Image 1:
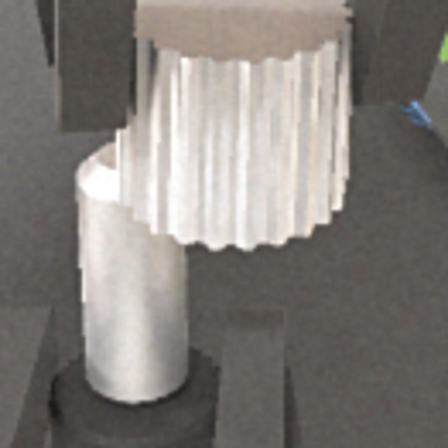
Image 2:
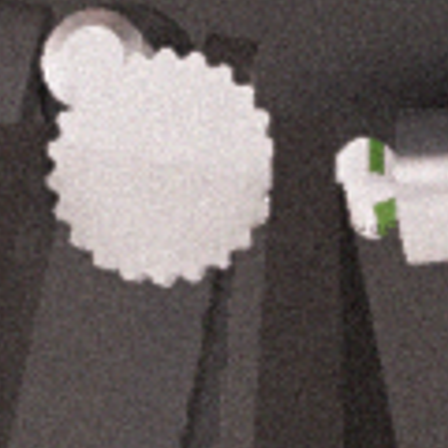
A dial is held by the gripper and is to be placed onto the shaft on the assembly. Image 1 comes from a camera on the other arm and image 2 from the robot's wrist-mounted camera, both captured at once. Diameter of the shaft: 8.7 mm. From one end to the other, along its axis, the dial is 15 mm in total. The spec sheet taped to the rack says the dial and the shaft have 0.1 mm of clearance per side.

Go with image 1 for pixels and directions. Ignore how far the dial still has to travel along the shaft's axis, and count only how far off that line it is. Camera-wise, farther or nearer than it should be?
Nearer
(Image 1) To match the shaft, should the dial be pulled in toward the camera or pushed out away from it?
Pushed out
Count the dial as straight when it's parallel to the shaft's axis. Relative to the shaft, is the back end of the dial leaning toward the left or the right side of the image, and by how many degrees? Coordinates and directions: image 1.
Toward the right side, 2 degrees
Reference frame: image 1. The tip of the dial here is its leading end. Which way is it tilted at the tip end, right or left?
left
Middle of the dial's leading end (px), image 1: (231,188)
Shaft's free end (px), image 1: (129,156)
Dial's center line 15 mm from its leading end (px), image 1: (237,15)
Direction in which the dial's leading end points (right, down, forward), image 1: [-0.05, 0.92, 0.39]
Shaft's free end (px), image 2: (92,57)
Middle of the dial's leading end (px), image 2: (170,175)
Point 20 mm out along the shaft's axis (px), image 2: (63,31)
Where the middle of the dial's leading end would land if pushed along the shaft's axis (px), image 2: (172,176)
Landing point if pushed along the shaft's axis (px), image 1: (232,211)
